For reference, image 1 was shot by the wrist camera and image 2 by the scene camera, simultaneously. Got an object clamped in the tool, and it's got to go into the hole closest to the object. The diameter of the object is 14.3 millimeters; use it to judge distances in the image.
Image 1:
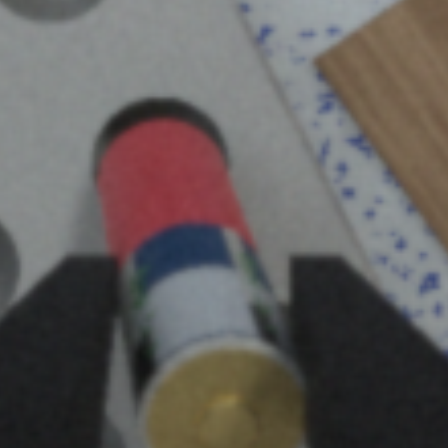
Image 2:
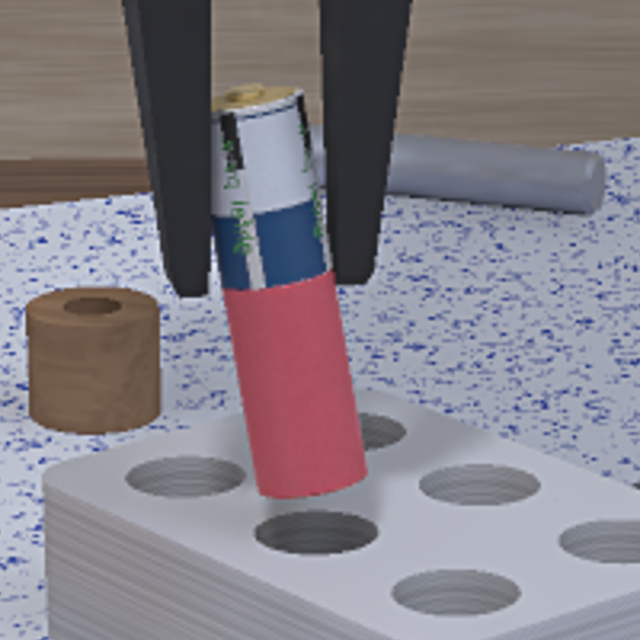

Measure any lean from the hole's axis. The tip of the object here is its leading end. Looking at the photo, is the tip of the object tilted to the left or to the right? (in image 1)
To the left.
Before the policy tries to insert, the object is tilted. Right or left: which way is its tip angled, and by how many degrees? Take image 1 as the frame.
Left, 8 degrees
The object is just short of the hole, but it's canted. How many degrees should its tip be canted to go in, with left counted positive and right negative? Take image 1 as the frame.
-8°
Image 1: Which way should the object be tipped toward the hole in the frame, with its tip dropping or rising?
dropping
